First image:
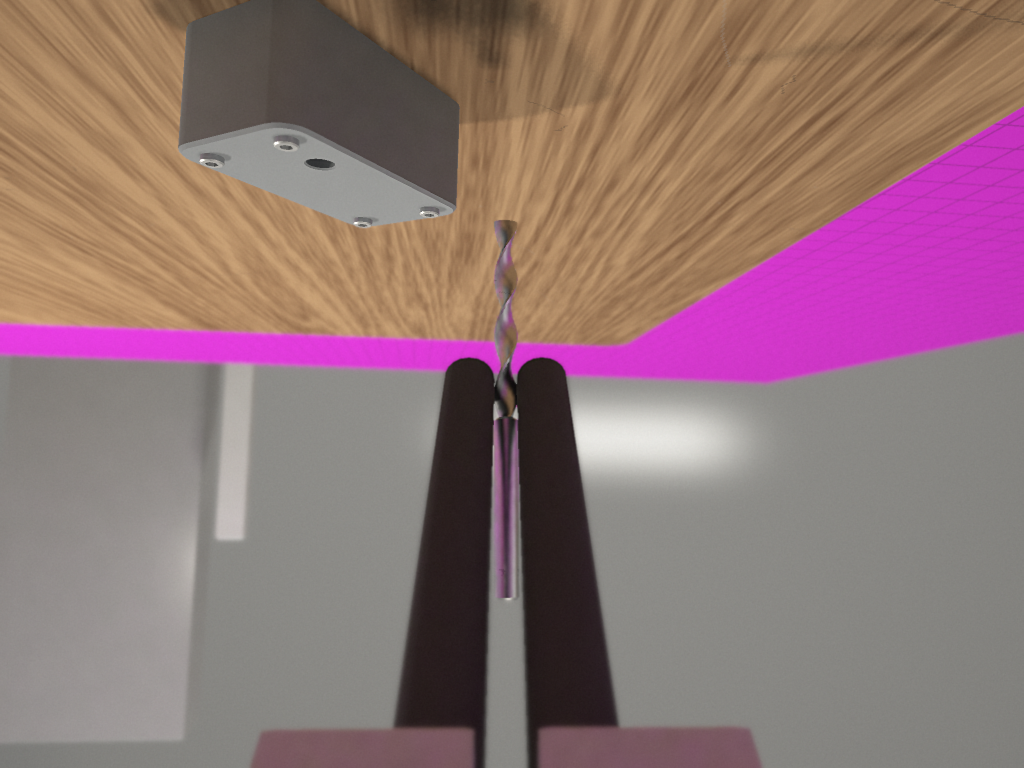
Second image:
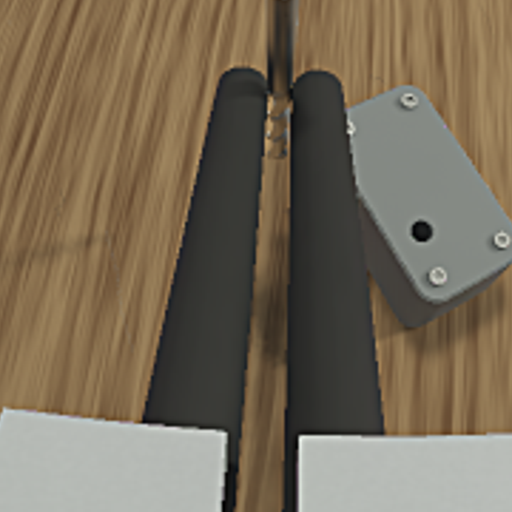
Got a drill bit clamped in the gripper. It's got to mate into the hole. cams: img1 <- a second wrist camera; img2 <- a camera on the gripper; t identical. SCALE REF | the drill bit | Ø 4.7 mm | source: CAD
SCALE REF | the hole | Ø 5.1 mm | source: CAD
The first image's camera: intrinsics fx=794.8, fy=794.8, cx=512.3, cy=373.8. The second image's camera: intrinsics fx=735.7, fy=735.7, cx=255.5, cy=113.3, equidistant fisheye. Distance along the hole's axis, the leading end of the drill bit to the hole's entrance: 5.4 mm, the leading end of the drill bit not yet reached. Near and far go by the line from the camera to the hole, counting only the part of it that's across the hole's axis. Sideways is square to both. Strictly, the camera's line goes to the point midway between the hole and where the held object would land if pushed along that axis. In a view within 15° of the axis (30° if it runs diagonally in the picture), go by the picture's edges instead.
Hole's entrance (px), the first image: [320, 164]
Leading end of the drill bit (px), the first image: [505, 222]
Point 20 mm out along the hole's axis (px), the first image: [314, 273]
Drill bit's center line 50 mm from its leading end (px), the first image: [506, 474]
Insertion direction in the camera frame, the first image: [0.03, -0.99, 0.10]
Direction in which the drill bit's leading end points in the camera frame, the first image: [0.00, -0.97, 0.25]
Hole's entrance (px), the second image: [421, 231]
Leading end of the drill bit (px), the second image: [276, 154]
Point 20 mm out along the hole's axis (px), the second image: [443, 194]
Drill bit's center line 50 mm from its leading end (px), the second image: [281, 54]
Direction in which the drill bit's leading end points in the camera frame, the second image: [0.01, 0.37, 0.93]
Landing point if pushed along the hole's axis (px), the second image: [275, 165]
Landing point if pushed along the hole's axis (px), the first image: [506, 195]
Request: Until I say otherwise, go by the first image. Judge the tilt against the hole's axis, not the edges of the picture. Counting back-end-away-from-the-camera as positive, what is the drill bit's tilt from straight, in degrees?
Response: -9 degrees
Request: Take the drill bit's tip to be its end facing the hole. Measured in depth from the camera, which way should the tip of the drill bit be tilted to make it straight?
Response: Toward the camera
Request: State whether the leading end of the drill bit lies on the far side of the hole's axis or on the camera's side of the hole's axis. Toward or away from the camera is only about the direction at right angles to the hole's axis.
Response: Far side
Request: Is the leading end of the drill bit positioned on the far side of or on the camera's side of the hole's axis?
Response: Far side
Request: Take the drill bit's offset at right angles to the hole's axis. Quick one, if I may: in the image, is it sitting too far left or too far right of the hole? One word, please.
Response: right
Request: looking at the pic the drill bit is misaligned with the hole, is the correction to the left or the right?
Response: to the left
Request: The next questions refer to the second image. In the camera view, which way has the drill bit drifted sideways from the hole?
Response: To the left
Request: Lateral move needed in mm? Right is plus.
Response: 36.4 mm
